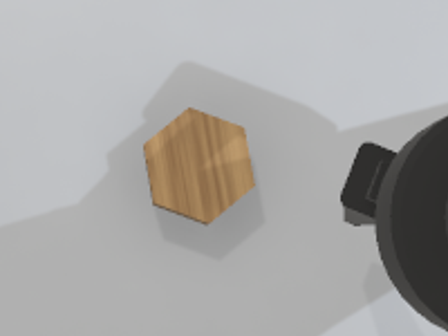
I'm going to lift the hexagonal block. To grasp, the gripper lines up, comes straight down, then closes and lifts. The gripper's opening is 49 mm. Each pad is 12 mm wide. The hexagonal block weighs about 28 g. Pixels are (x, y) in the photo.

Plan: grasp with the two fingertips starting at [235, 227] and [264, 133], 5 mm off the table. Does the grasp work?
No
